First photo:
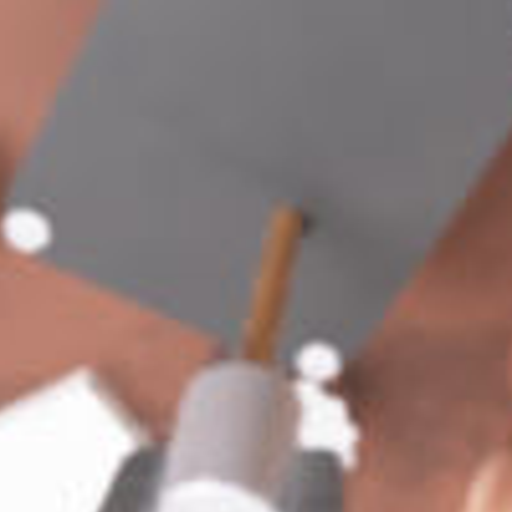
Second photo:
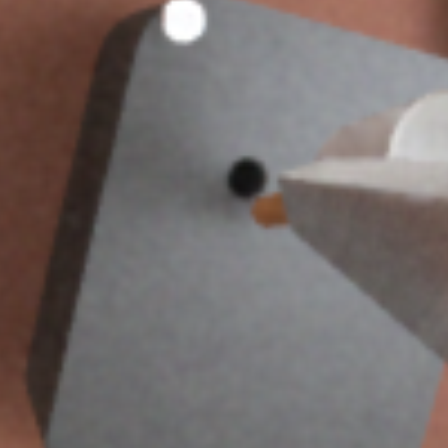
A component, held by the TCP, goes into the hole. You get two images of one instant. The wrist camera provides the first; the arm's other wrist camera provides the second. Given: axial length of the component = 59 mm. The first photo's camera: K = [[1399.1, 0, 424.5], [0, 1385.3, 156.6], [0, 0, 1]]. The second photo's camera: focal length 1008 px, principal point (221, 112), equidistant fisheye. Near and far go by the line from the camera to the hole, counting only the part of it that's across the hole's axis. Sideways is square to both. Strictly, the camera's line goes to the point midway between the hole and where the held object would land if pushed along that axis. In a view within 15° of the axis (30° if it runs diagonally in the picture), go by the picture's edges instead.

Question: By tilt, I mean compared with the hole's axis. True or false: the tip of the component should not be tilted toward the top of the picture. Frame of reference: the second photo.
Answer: False
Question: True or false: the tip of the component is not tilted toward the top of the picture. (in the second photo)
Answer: True
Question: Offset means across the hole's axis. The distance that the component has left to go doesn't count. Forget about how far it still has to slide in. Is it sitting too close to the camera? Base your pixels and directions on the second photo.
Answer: No
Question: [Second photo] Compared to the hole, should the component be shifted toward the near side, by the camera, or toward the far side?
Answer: Toward the near side, 2.9 mm.
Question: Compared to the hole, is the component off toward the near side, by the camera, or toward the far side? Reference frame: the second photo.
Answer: Toward the far side, 2.9 mm.
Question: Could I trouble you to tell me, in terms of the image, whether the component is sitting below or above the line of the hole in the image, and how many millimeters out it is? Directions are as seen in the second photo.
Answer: Below, 3.6 mm
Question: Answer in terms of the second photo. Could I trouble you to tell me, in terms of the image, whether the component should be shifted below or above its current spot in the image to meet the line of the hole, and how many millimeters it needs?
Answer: Above, 3.6 mm
